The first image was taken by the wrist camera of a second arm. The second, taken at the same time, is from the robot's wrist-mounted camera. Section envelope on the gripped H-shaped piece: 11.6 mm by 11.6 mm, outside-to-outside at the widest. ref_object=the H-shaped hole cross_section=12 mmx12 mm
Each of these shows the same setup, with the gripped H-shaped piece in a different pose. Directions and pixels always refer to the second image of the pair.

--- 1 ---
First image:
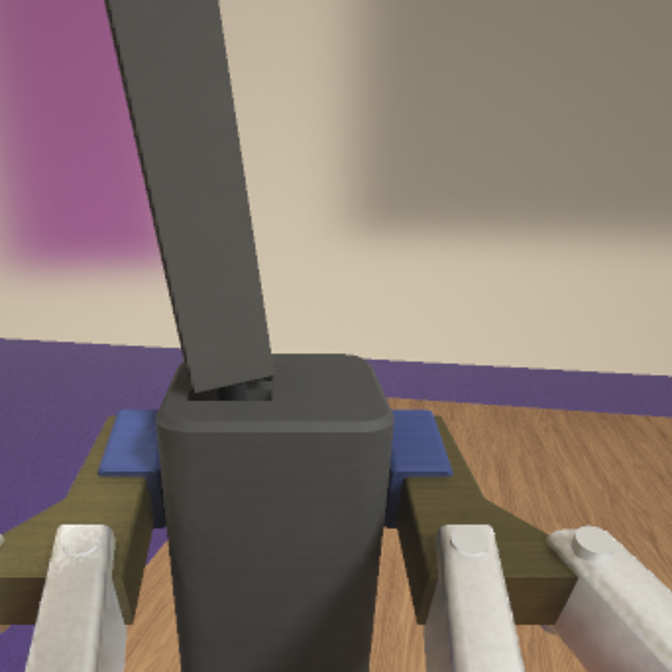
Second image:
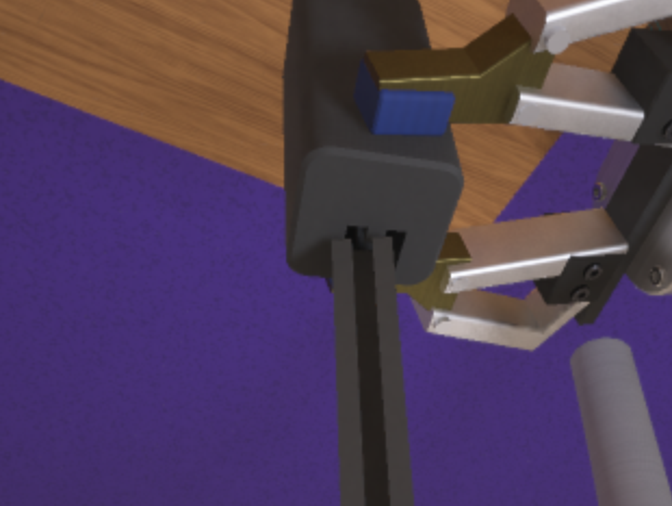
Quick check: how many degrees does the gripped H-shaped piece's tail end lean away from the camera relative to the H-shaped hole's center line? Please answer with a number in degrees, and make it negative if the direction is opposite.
+7.8

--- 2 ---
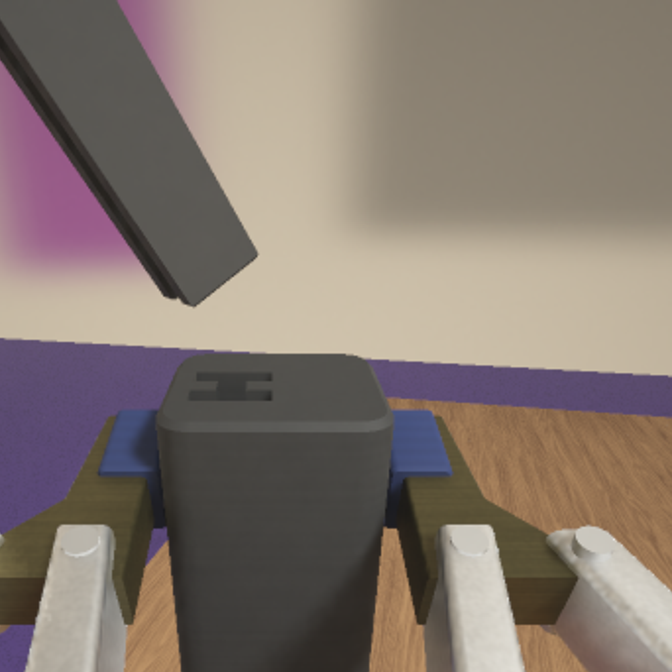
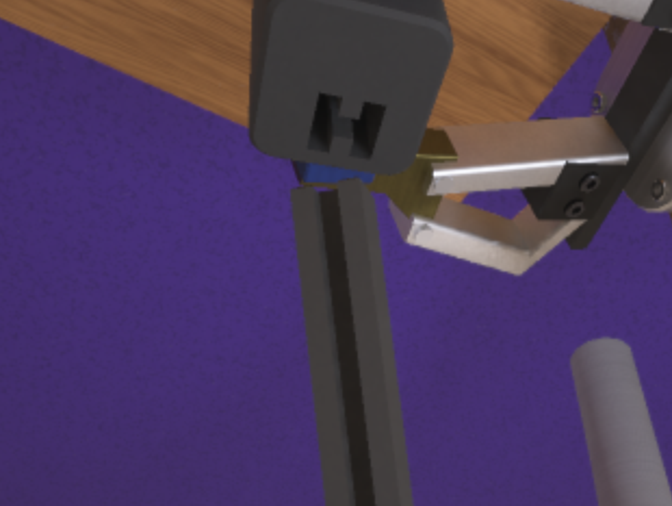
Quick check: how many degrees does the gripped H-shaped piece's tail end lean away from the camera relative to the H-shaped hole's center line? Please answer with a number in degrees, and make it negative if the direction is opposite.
+30.4
